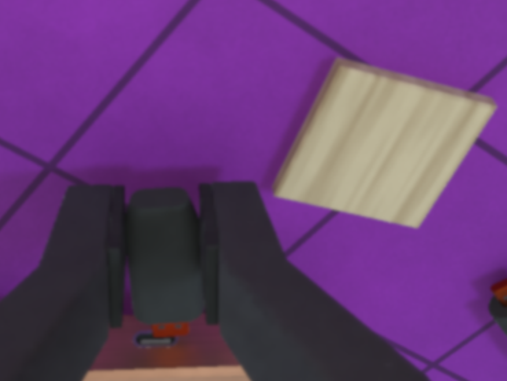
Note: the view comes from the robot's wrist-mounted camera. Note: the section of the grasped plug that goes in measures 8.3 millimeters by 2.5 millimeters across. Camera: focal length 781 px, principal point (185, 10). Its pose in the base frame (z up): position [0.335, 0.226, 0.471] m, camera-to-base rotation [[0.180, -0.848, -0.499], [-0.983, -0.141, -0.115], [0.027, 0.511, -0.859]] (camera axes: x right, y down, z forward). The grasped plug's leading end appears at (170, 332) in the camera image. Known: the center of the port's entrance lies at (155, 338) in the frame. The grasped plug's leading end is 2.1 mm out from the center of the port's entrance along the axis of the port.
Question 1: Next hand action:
Swing the grasped plug's rear end 3 deg towards the camera, pivoting on its tip. Shift the grasped plug 3.4 mm left. Then slide it straight in.
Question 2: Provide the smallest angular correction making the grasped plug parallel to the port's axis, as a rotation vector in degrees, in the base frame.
[1, -3, -2]
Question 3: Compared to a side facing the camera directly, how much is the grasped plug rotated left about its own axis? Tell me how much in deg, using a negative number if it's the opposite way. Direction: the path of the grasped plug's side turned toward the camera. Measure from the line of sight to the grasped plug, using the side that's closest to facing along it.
3
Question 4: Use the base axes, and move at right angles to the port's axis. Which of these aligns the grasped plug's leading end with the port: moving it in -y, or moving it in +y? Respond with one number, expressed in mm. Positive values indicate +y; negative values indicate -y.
3.3
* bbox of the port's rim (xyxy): [136, 332, 175, 345]
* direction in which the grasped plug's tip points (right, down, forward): [0.05, 0.88, 0.47]
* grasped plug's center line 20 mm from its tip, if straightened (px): (168, 269)
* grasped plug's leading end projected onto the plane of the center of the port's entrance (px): (170, 338)
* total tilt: 3 deg
